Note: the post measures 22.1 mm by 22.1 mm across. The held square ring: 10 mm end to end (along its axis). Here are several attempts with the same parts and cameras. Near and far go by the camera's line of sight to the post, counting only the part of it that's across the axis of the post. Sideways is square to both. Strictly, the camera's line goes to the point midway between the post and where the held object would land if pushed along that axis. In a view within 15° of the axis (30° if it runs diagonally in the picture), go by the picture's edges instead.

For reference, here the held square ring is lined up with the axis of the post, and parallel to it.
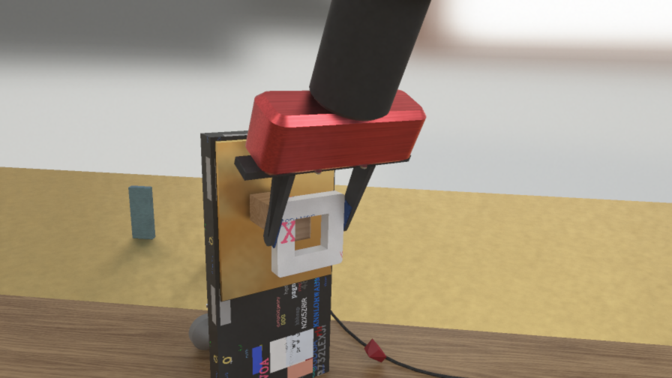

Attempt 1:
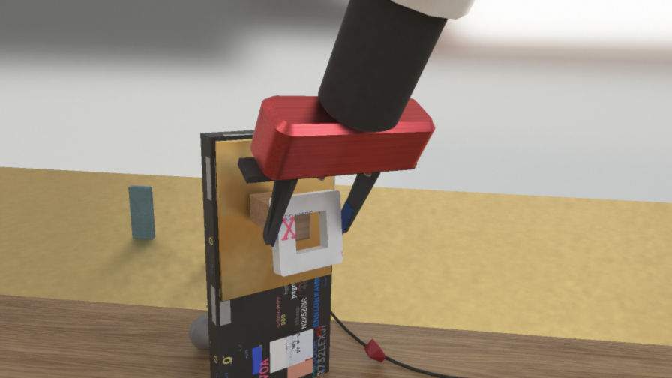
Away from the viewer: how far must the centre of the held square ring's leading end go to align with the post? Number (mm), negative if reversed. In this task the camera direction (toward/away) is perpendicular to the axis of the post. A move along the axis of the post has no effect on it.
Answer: 0.2

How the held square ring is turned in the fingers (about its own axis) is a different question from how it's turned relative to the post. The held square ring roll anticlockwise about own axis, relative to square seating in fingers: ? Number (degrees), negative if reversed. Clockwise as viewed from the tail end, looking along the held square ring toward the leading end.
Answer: 1

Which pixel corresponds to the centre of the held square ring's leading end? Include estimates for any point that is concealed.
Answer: (304, 230)

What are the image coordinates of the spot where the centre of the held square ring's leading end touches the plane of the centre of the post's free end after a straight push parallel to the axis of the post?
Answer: (298, 227)

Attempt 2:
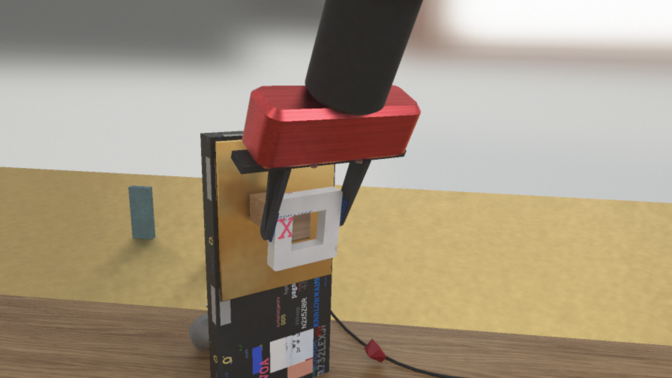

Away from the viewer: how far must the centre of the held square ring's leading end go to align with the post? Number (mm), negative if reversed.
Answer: 1.4

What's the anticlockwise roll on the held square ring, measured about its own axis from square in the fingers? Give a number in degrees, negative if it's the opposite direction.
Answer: 0

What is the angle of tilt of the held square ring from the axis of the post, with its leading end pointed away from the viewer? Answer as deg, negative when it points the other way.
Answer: -4

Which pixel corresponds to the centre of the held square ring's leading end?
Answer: (301, 225)

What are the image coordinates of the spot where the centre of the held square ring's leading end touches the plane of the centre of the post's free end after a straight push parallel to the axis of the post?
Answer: (299, 223)
